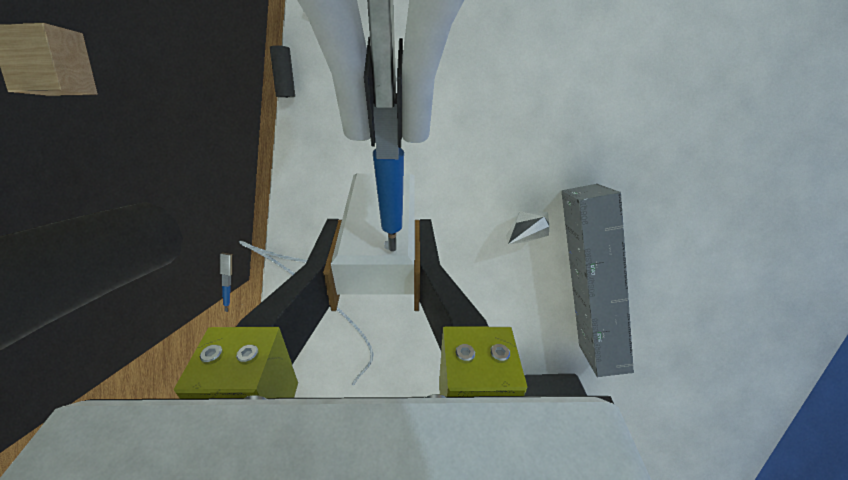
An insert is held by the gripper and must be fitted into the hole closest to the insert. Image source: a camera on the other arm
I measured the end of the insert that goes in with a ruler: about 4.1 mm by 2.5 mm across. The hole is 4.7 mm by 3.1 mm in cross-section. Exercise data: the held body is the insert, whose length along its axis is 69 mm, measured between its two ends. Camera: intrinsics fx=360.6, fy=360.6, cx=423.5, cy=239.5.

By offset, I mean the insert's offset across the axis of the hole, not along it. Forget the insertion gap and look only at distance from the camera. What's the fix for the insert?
Move it away from the camera.

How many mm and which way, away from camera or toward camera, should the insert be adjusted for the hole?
4 mm away from the camera.

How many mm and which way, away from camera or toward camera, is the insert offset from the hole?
4 mm toward the camera.

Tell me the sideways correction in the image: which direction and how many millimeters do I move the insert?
Left, 1 mm

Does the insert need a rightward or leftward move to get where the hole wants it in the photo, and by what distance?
Leftward, 1 mm

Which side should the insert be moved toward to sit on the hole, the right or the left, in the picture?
left
